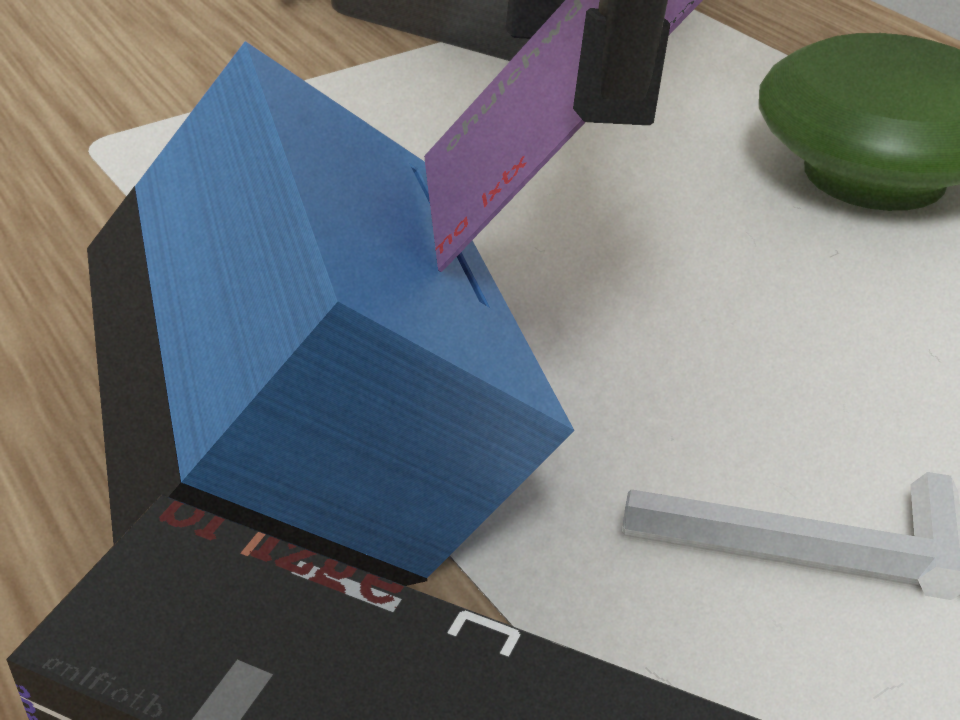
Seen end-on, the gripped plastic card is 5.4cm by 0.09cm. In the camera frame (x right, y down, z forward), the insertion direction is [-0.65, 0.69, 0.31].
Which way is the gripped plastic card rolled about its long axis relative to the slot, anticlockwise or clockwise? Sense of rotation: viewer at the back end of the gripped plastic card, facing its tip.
clockwise
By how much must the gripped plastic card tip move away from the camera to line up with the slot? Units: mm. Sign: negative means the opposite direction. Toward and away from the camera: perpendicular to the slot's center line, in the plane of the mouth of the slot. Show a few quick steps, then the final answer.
Tip at (431, 209), slot at (446, 229)
Gap along the axis ≈ 1.8 mm
Pushed straight in, it lands at (426, 215)
Its miss has a component of 3.0 px nearer to the camera
Scale that way ≈ 1.2 px/mm
Offset = 3.0 / 1.2 = 2.5 mm
Answer: +2.5
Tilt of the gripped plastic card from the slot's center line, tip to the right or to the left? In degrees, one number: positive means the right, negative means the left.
-2
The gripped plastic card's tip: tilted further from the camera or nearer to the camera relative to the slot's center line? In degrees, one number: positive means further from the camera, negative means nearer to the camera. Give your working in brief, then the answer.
If it were straight, the gripped plastic card would be seen about 76° from end-on
It's seen about 73° from end-on
Its back end leans 76 - 73 = 3° nearer to the camera, so its tip points further from the camera
Answer: +3
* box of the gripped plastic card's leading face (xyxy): [423, 158, 440, 269]
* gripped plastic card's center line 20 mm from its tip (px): (495, 141)
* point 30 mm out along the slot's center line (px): (540, 123)
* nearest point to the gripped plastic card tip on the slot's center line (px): (451, 223)
